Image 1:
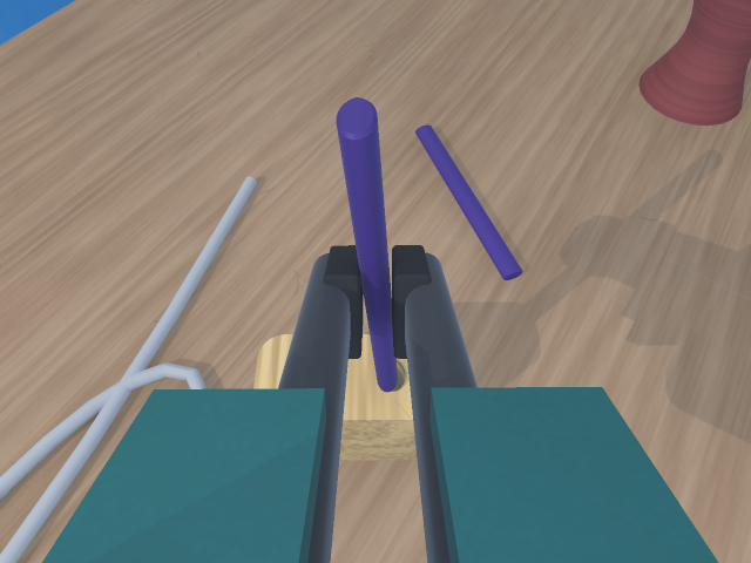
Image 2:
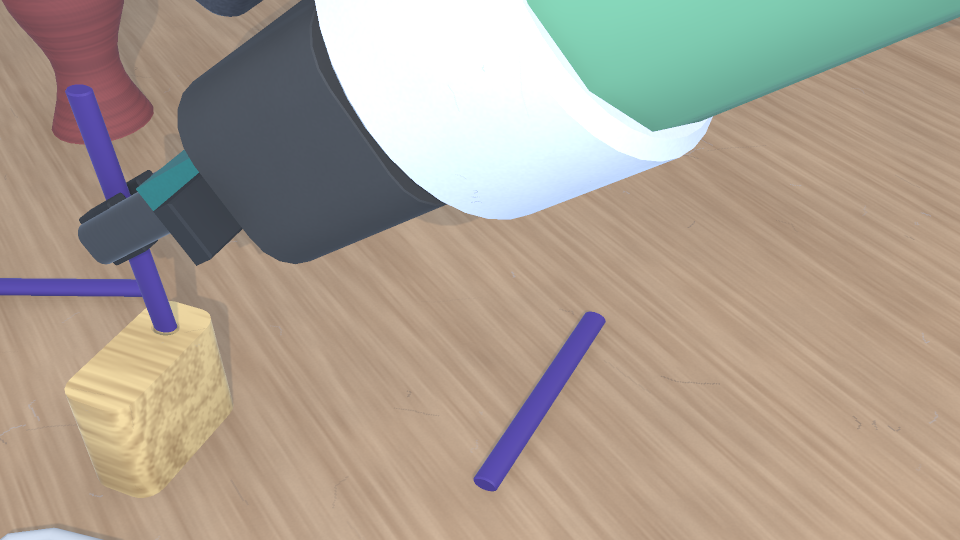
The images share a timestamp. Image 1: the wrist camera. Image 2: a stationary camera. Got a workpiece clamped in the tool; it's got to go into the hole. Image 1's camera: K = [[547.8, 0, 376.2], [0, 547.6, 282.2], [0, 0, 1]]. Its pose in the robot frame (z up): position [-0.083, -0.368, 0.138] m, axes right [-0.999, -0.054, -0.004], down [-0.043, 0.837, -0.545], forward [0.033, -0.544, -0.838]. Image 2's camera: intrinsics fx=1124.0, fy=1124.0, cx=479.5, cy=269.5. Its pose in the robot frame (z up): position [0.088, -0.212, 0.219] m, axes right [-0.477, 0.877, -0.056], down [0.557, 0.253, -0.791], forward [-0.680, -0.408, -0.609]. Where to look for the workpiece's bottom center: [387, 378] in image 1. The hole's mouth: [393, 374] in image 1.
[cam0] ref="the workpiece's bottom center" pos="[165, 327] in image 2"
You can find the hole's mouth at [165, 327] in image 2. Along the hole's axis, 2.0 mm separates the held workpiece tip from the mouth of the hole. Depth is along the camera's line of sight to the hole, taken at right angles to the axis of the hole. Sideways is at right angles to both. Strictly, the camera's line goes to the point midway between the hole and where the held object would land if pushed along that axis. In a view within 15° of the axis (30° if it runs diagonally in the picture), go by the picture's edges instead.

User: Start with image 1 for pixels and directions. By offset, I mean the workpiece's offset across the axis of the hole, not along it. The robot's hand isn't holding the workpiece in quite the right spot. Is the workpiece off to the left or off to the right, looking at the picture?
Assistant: It's off to the left.

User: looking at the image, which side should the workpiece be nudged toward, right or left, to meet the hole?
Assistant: right

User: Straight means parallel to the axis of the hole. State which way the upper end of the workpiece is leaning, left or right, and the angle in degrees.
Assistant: Left, 3 degrees

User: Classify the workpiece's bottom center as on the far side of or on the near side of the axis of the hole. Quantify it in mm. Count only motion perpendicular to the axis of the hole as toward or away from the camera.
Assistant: near side, 2.0 mm

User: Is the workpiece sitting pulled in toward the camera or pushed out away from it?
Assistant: Pulled in toward the camera, 2.0 mm.
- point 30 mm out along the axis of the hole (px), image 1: [396, 314]
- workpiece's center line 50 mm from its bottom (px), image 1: [373, 259]
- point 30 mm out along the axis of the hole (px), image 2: [141, 245]
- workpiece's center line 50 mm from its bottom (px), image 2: [115, 188]
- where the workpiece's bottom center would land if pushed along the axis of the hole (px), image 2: [167, 332]
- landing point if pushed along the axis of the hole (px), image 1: [387, 381]
